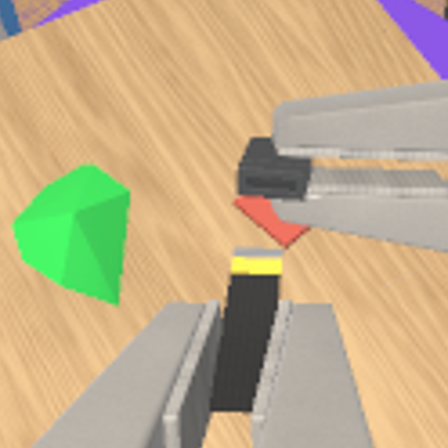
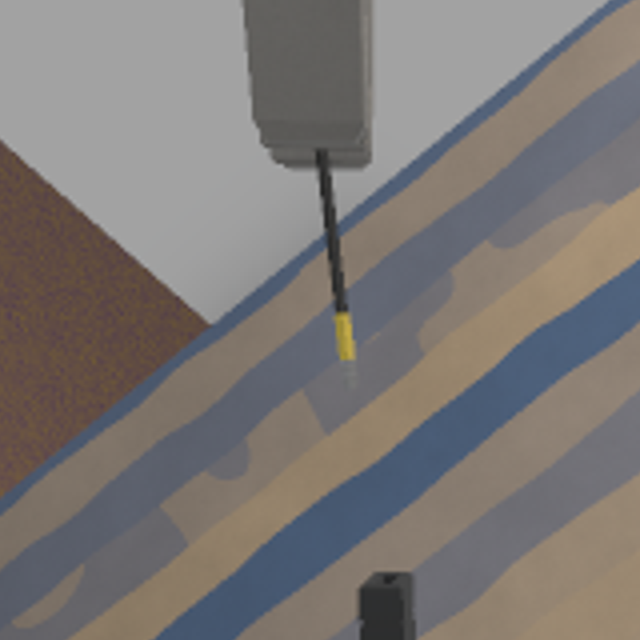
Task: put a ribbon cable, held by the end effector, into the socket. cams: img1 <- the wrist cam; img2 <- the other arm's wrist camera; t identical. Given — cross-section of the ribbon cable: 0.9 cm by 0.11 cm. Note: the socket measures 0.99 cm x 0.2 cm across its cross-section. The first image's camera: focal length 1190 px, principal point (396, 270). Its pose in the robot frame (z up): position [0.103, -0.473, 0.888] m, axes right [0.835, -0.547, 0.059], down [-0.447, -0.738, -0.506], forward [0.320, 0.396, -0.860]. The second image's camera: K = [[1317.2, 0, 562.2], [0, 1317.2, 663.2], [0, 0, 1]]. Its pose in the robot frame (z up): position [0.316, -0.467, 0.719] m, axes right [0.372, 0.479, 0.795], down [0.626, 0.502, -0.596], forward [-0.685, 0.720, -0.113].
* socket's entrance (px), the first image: (270, 184)
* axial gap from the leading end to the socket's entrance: 27.1 mm
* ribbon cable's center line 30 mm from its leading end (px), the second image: (323, 160)

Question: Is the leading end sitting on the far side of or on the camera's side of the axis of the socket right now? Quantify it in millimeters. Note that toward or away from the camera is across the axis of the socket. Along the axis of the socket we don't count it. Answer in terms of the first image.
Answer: far side, 3.8 mm

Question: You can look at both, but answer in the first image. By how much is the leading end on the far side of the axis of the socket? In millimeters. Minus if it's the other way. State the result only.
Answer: 3.8
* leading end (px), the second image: (351, 388)
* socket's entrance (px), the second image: (386, 579)
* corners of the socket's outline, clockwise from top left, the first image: (247, 177), (295, 182), (294, 191), (246, 186)
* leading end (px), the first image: (258, 250)
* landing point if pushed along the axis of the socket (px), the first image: (273, 203)
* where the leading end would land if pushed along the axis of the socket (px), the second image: (357, 580)

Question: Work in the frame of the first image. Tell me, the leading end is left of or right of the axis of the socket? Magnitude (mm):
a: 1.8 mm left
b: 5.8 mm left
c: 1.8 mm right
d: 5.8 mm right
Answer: c

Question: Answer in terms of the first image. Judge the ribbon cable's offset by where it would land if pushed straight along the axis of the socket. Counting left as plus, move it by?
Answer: 1.8 mm
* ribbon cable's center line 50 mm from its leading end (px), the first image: (241, 398)

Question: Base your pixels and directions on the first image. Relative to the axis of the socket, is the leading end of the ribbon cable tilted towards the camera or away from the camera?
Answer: towards

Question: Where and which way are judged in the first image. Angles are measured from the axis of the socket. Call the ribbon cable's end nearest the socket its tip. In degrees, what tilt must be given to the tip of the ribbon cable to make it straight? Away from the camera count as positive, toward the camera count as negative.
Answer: +3.6°
